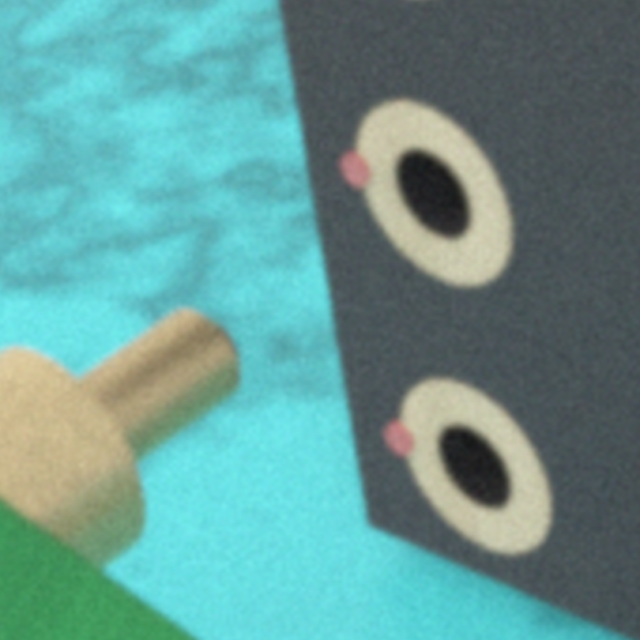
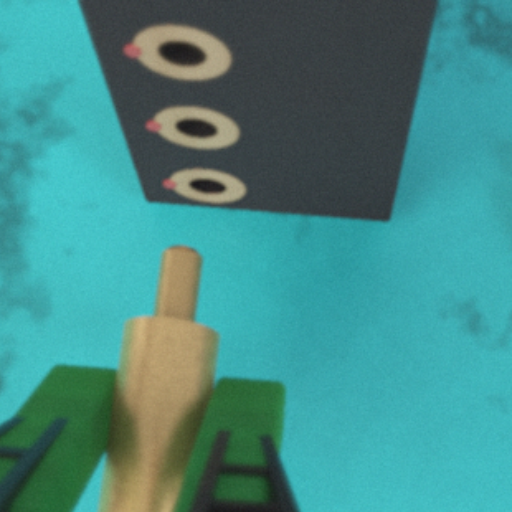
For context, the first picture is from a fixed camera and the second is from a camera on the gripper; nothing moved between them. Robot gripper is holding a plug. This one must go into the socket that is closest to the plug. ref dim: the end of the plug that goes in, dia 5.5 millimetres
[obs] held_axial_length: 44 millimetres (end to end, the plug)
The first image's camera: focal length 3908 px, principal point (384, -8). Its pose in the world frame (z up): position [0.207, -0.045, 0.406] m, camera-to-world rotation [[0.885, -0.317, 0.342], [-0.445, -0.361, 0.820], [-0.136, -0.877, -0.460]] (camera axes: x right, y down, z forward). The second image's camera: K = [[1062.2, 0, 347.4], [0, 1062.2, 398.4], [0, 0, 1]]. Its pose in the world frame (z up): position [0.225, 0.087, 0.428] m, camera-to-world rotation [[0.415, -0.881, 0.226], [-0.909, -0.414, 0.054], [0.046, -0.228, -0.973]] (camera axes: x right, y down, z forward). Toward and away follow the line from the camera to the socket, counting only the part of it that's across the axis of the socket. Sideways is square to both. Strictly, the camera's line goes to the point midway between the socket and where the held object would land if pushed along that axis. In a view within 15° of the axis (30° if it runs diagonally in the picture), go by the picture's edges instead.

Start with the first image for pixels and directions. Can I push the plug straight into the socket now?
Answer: Not yet. Swing the plug's tail end 2° closer to the camera, pivoting on its leading end. Then slide it straight in.
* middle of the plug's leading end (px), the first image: (215, 346)
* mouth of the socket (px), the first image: (433, 193)
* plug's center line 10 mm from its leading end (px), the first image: (77, 441)
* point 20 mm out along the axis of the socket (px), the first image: (182, 365)
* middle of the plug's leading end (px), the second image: (183, 250)
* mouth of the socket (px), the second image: (196, 128)
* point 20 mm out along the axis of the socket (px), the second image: (181, 267)
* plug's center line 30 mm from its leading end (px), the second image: (153, 475)
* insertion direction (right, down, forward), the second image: [0.07, -0.97, 0.23]
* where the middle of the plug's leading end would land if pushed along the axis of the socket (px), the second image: (196, 128)
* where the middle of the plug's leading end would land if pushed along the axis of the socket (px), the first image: (433, 195)
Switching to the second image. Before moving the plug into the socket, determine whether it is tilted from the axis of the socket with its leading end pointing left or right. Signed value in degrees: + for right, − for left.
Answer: 1
